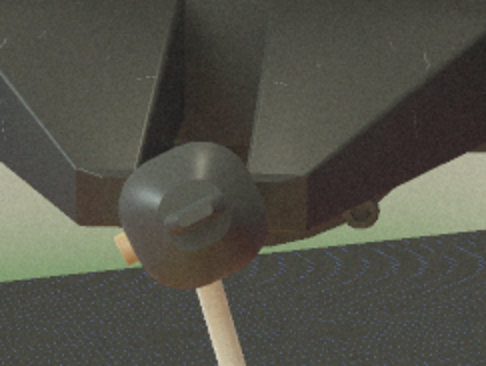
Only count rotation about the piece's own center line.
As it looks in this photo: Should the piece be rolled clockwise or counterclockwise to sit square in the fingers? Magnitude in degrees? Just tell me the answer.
Clockwise, 28.3°
